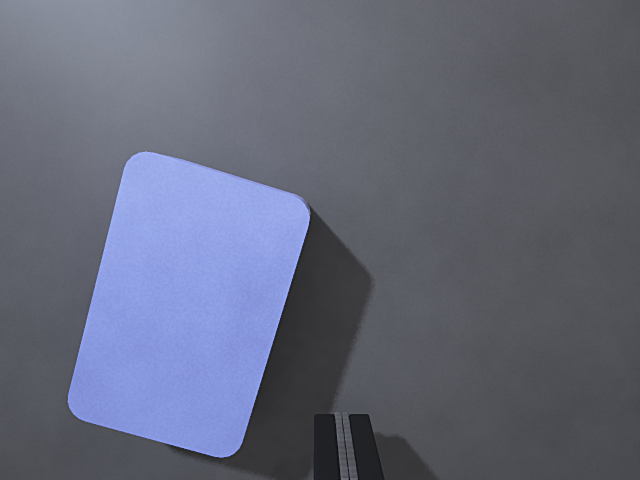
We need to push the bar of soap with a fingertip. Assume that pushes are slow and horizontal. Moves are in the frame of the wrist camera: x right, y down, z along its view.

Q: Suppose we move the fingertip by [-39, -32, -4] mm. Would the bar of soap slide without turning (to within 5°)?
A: No
